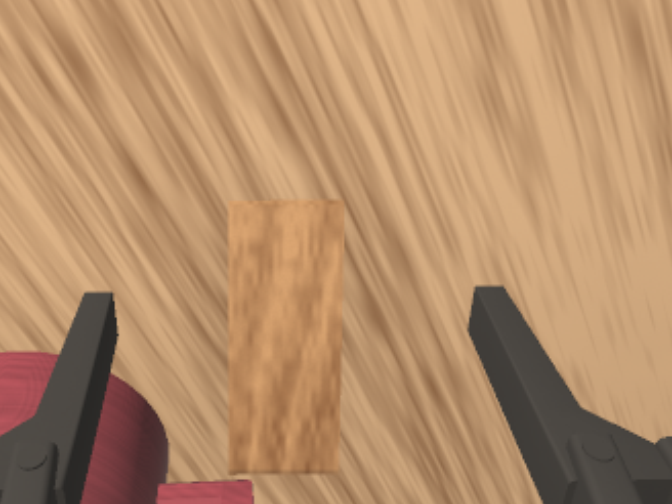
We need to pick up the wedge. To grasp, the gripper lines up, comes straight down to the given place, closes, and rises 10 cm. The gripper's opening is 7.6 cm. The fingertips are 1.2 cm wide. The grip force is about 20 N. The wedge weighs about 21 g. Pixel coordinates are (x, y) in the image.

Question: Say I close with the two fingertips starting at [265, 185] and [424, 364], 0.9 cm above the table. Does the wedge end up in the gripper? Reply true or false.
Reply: false
